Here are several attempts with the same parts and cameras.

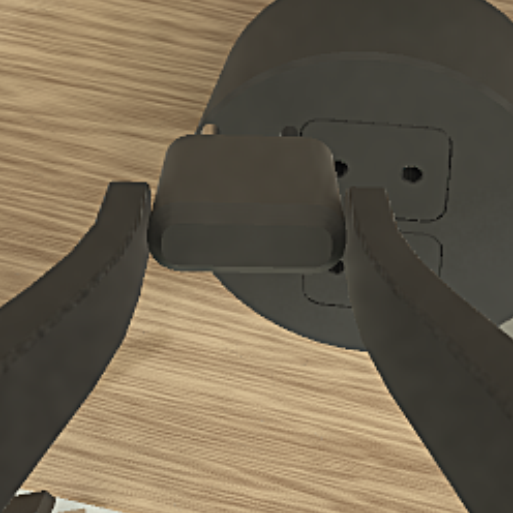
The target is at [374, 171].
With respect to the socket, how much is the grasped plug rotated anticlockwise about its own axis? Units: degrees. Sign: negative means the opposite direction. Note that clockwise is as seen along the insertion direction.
-3
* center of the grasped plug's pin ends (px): [250, 132]
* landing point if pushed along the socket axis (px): [256, 114]

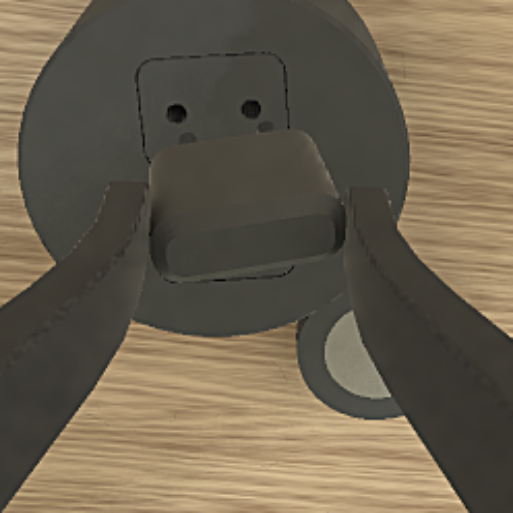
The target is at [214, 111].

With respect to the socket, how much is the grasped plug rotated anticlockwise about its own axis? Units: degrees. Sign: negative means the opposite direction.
3
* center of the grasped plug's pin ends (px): [227, 134]
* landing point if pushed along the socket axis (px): [229, 113]

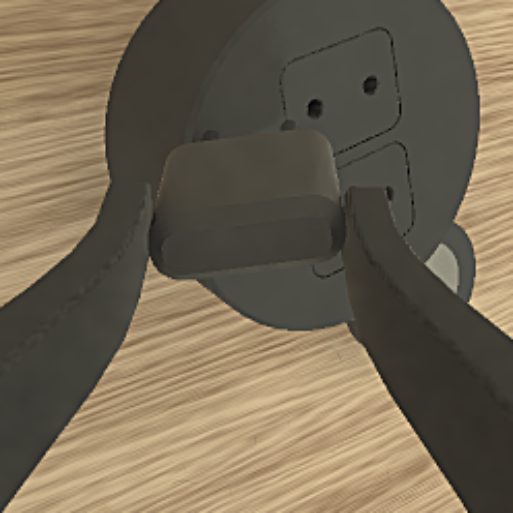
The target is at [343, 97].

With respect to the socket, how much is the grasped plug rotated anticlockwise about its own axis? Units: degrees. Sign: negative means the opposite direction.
-2
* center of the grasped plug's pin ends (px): [250, 132]
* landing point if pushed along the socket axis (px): [237, 126]

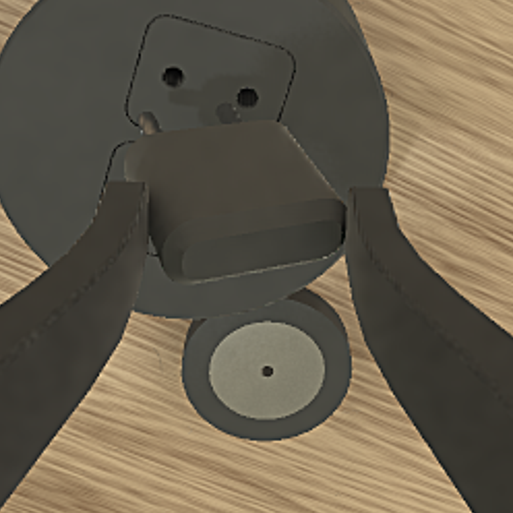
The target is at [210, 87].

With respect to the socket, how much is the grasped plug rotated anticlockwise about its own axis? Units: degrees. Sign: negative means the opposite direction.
15
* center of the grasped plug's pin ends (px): [185, 114]
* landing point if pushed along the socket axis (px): [189, 97]

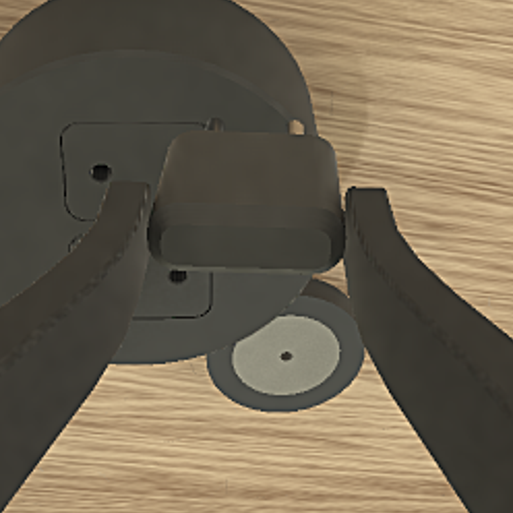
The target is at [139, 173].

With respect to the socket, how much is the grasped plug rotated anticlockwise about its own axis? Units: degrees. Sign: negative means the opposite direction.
0
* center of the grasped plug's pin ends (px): [255, 126]
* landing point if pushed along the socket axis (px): [253, 110]

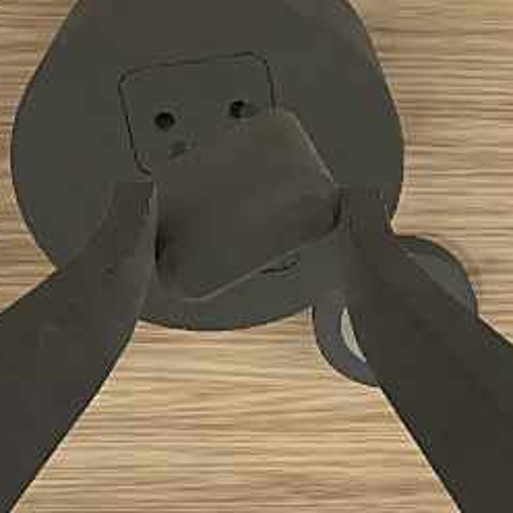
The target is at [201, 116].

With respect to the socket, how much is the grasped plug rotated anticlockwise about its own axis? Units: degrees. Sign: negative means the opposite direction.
17
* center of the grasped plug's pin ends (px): [213, 129]
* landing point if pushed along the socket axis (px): [215, 107]

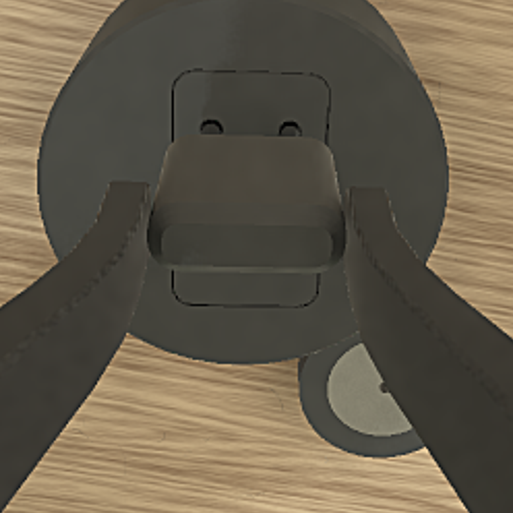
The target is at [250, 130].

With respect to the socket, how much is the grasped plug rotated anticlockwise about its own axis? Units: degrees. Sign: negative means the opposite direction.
0
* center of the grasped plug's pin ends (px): [250, 132]
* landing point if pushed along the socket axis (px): [250, 130]

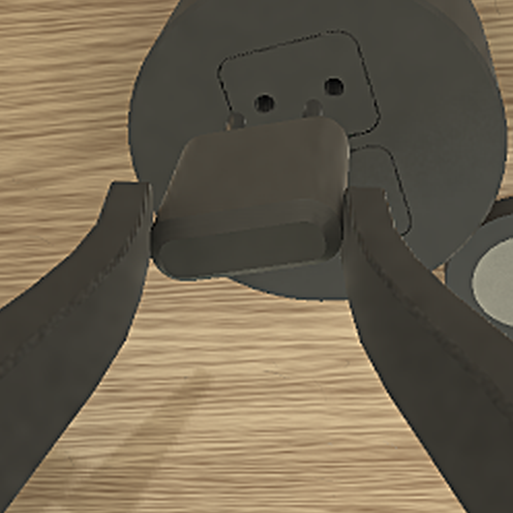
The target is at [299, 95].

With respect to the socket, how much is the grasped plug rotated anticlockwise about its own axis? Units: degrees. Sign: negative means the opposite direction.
-4
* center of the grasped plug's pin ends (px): [275, 113]
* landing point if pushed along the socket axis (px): [283, 78]
